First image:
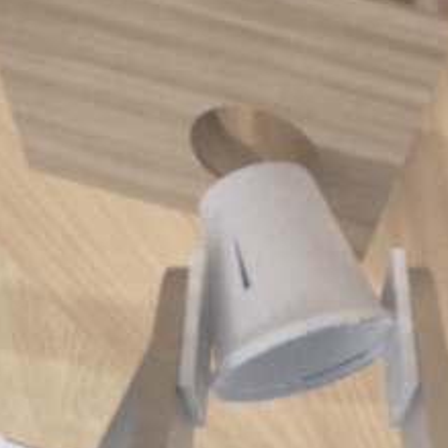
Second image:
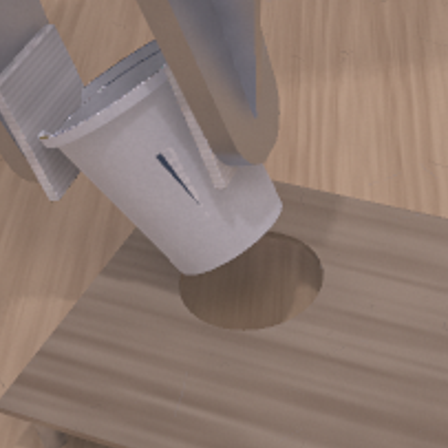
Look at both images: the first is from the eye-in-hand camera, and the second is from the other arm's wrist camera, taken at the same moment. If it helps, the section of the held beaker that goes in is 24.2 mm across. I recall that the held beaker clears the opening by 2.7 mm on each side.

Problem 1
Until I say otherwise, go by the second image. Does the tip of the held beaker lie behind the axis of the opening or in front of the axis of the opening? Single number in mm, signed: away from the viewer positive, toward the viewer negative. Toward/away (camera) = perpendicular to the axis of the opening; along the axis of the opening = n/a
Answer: 2.0

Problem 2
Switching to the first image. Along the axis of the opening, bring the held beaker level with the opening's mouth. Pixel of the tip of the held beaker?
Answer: [269, 159]

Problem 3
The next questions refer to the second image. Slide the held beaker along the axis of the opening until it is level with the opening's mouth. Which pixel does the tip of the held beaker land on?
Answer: [236, 273]

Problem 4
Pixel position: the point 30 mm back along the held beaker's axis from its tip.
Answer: [140, 108]

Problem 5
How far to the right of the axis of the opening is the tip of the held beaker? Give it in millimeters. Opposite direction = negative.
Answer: -2.8

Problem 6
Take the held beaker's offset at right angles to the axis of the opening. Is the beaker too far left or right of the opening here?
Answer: left

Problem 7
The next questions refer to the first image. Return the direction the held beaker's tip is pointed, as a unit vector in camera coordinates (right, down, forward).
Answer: [-0.30, -0.80, 0.51]

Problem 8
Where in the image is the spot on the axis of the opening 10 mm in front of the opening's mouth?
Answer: [241, 190]

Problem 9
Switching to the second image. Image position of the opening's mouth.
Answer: [251, 278]

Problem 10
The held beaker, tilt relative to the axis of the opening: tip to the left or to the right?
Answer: right

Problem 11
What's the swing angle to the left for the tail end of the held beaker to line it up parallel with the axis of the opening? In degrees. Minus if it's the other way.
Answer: -25

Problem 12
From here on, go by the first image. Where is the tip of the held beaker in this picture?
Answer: [256, 197]

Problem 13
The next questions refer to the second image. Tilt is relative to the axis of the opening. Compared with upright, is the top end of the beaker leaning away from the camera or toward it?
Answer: away

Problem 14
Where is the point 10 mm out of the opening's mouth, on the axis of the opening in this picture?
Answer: [245, 241]

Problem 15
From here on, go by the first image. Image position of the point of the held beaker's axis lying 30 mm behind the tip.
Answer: [299, 331]

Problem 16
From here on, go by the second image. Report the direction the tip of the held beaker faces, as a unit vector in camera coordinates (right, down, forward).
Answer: [0.51, 0.73, 0.46]

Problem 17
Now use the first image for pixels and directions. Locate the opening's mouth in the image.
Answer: [254, 154]

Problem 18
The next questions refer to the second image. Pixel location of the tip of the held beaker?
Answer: [230, 235]
